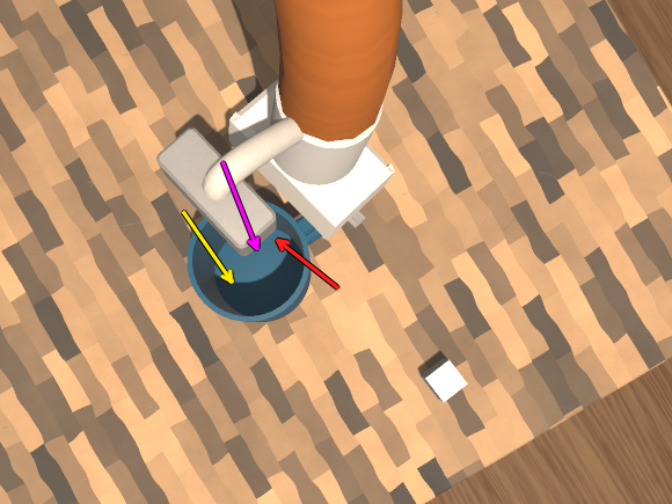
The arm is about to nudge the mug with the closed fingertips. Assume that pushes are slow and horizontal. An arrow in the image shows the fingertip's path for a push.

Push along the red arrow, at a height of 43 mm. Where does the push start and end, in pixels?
From (337, 287) to (277, 240)

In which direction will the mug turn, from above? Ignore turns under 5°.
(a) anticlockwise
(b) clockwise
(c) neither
a
